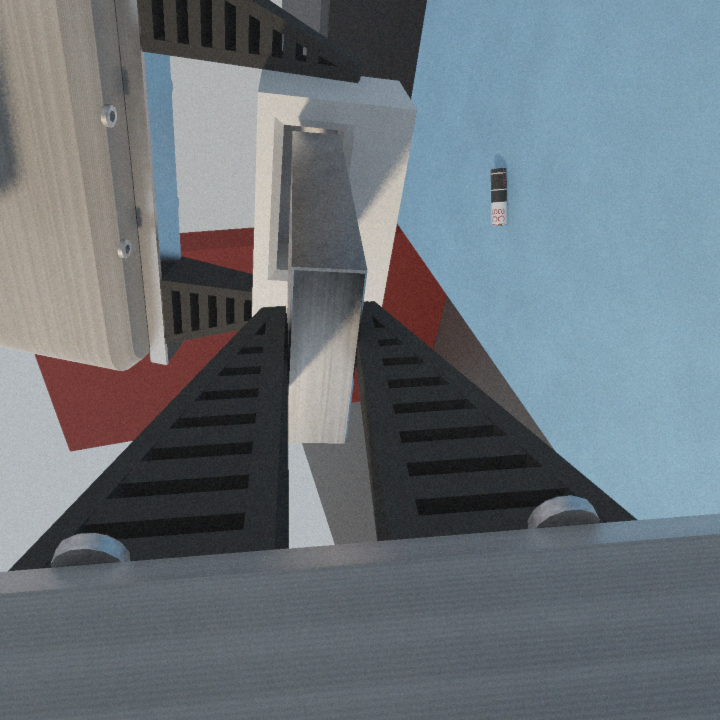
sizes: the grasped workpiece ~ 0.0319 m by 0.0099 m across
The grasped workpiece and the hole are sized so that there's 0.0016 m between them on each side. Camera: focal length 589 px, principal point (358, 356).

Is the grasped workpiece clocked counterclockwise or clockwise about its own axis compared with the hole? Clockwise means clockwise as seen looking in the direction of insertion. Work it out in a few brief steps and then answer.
Across its tip, its midline runs from (290, 203) to (334, 206)
Matched to the hole, that would run from (290, 203) to (334, 207)
So it's rolled about 2° counterclockwise
=> counterclockwise
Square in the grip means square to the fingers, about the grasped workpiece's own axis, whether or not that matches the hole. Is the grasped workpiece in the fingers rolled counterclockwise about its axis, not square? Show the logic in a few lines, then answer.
Across its tip, its midline runs from (290, 203) to (334, 206)
Square in the fingers, that would run from (290, 206) to (334, 204)
So it's rolled about 6° clockwise
=> no
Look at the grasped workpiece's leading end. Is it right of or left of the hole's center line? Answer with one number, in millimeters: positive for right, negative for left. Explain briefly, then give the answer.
Tip at (312, 205), hole at (308, 208)
Gap along the axis ≈ 2.8 mm
Pushed straight in, it lands at (311, 200)
Its miss has a component of 4.2 px right
Scale that way ≈ 4.37 px/mm
Offset = 4.2 / 4.37 = 1.0 mm
=> 1.0
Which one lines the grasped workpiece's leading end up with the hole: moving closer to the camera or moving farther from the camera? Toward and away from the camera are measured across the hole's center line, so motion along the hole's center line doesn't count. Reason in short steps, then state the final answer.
Tip at (312, 205), hole at (308, 208)
Gap along the axis ≈ 2.8 mm
Pushed straight in, it lands at (311, 200)
Its miss has a component of 8.2 px closer to the camera
Scale that way ≈ 4.16 px/mm
Offset = 8.2 / 4.16 = 2.0 mm
=> farther
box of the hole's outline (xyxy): [276, 127, 345, 277]
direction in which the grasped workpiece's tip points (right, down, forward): [-0.09, -0.60, 0.79]
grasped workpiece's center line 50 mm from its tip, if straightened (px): (320, 332)
